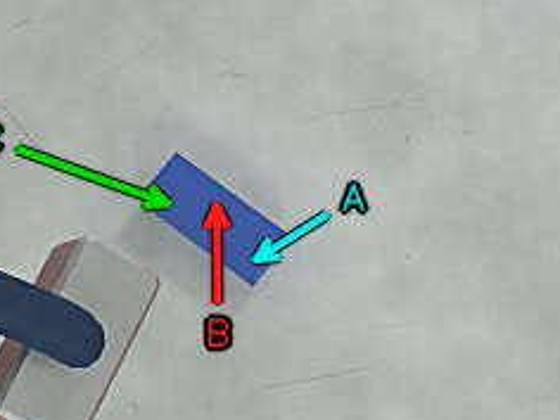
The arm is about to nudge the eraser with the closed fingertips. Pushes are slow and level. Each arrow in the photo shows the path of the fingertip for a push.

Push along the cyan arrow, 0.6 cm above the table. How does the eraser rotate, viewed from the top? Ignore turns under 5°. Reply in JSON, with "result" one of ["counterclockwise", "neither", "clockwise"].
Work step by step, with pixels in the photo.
The push goes from [325, 215] to [256, 259].
In the photo, it goes mostly left.
The center of mass is at [214, 219].
The push's line passes below the center of mass.
Pushing left, below the center of mass, turns it clockwise.
Answer: {"result": "clockwise"}
